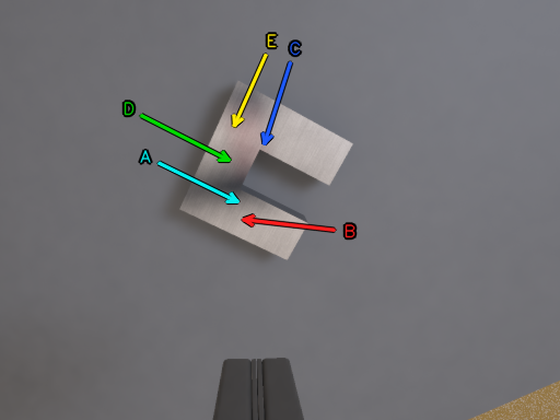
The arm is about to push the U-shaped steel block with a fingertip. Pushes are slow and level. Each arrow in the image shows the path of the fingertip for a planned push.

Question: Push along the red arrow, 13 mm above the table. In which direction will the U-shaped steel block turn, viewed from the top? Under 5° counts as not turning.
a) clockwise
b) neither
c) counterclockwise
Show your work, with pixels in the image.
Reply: The push goes from (333, 229) to (244, 219).
In the image, it goes mostly left.
The center of mass is at (258, 171).
The push's line passes below the center of mass.
Pushing left, below the center of mass, turns it clockwise.
Answer: a
